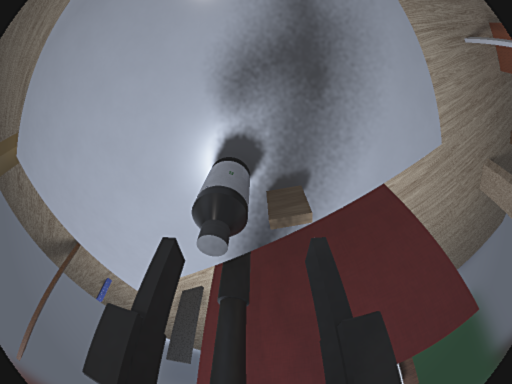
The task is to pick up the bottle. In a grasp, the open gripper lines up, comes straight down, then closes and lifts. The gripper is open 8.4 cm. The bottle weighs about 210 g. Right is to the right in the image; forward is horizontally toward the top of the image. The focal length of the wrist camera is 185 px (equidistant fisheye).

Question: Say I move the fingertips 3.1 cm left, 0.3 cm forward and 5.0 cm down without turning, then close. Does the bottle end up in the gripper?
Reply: No.

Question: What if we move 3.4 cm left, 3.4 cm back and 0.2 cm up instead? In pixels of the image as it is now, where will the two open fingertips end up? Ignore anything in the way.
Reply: [155, 273] and [255, 281]

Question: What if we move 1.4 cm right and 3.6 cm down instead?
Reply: [210, 216] and [314, 215]

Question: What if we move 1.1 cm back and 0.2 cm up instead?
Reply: [184, 261] and [304, 262]

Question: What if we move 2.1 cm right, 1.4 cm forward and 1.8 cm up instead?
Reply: [201, 258] and [353, 253]
